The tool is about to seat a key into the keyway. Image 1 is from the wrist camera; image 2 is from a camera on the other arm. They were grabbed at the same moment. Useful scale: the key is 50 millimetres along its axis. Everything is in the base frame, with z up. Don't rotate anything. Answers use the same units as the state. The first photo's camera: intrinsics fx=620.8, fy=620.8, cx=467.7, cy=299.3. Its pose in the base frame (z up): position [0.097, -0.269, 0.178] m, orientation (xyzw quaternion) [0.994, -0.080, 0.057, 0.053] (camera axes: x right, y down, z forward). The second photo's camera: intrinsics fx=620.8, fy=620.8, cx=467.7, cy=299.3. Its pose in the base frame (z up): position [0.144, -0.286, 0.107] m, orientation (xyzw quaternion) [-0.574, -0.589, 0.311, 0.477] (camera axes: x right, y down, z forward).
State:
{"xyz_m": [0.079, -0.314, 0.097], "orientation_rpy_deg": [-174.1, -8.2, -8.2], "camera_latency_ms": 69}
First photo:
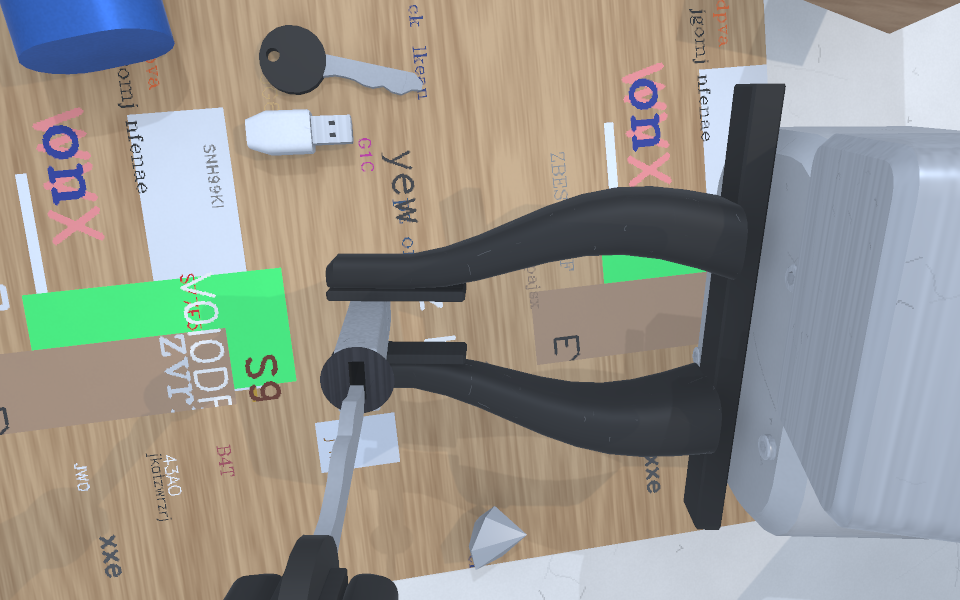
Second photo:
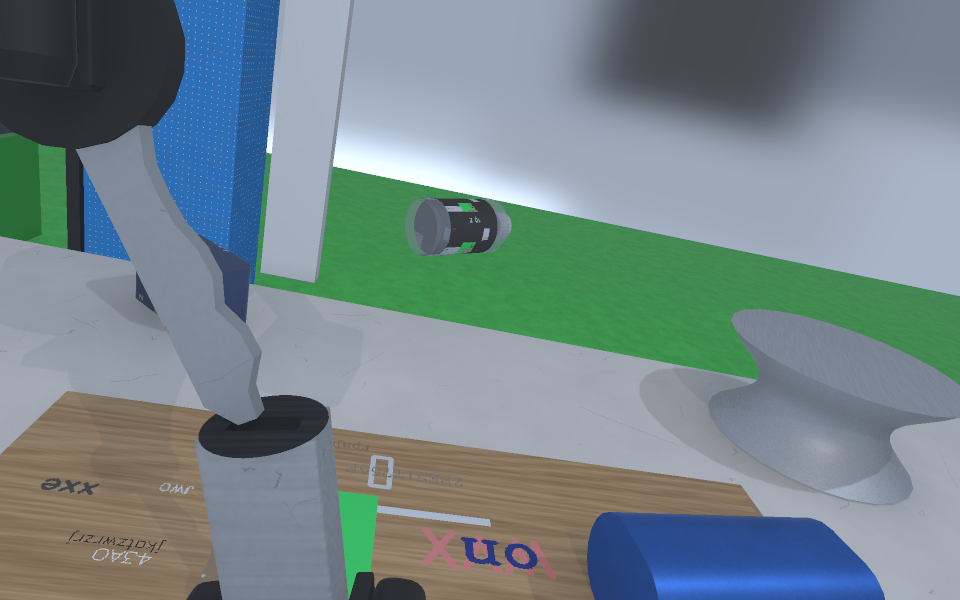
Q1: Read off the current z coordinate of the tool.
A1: 0.097
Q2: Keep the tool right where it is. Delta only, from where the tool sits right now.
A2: [0.000, 0.000, 0.000]
